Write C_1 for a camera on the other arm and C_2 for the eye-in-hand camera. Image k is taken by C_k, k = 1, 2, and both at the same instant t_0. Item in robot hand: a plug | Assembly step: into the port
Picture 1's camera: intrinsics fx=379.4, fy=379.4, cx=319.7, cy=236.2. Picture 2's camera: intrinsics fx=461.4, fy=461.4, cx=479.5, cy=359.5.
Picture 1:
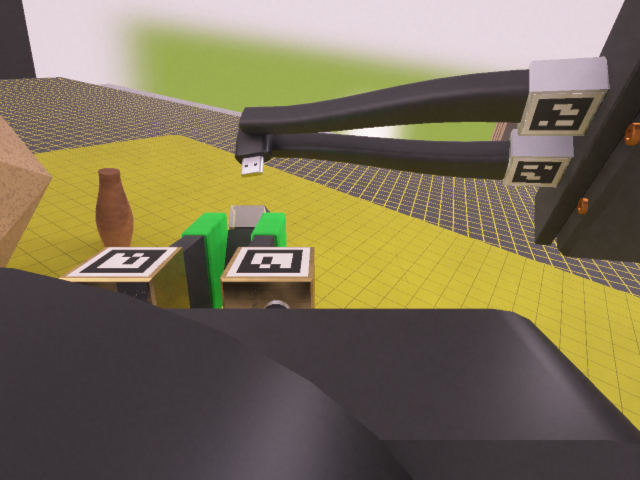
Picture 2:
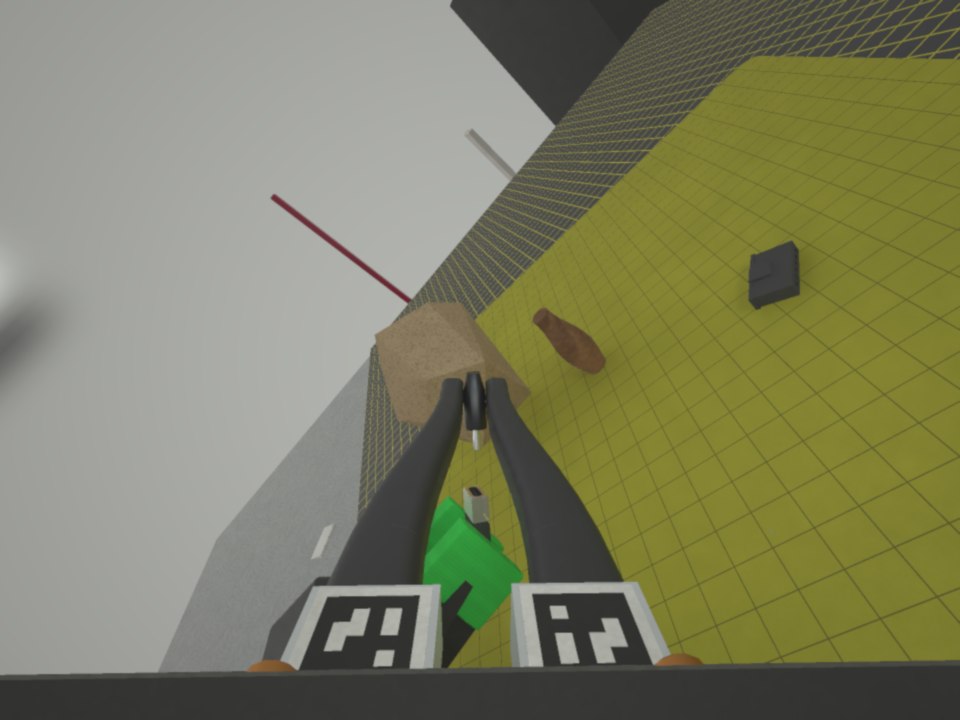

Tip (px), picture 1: [251, 175]
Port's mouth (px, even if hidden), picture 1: [248, 208]
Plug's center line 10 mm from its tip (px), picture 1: [253, 151]
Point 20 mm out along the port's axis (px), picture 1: [252, 159]
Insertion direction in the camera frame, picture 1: [0.00, 0.92, -0.38]
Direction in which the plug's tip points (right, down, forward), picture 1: [0.00, 0.92, -0.38]
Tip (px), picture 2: [477, 447]
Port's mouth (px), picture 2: [475, 491]
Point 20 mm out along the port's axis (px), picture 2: [471, 431]
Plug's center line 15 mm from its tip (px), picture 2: [474, 401]
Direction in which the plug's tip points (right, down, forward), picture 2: [0.06, 0.99, 0.08]
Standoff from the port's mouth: 1.5 cm
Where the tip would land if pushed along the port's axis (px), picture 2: [480, 490]
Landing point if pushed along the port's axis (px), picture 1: [248, 211]
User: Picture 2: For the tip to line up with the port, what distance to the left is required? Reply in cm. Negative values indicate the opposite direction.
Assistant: 0.2
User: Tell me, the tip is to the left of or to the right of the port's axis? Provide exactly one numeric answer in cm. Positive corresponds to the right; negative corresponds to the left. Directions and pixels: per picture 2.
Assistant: 0.2
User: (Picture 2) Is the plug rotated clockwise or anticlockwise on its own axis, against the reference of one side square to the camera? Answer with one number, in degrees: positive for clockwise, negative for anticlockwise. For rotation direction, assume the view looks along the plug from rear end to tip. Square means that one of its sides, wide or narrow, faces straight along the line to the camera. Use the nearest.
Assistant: 1
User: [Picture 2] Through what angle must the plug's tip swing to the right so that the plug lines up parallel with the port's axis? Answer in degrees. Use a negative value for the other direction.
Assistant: 0
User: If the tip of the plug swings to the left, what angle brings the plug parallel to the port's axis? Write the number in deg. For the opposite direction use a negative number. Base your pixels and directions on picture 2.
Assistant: 0
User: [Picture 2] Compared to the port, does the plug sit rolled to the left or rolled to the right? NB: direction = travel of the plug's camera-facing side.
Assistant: Left
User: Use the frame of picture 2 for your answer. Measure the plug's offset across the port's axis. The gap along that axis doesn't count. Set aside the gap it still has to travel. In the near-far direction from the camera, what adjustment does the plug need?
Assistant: Move it nearer the camera.
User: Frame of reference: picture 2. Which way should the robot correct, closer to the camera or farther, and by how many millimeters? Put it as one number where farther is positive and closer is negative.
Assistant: -1 mm
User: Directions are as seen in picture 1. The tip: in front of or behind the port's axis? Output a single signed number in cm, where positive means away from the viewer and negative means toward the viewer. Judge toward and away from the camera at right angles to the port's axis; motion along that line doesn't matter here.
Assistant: 0.2
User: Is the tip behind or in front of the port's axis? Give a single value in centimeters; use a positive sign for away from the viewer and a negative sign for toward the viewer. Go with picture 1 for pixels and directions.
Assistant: 0.2
